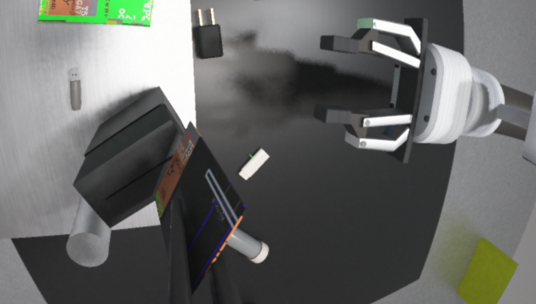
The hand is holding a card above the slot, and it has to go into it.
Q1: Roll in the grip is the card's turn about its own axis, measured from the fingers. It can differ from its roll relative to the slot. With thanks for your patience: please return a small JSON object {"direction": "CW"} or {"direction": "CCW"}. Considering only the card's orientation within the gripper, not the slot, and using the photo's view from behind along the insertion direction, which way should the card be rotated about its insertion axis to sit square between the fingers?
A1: {"direction": "CCW"}
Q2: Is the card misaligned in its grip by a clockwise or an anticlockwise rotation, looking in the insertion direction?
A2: Clockwise
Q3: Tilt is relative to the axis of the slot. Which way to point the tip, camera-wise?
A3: Away from the camera.
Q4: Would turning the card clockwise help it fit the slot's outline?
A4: Yes.
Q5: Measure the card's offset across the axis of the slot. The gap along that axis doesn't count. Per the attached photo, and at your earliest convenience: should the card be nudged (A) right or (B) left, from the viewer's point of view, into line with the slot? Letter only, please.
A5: B
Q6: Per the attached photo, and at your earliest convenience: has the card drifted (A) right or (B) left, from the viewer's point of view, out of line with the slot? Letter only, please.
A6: A
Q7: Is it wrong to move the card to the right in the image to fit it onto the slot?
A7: Yes
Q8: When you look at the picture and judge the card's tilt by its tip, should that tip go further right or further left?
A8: The tip should go further right.
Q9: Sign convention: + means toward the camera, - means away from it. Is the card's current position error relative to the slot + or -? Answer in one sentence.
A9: The error is +.
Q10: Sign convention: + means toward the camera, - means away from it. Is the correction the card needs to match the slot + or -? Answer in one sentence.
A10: The correction is -.
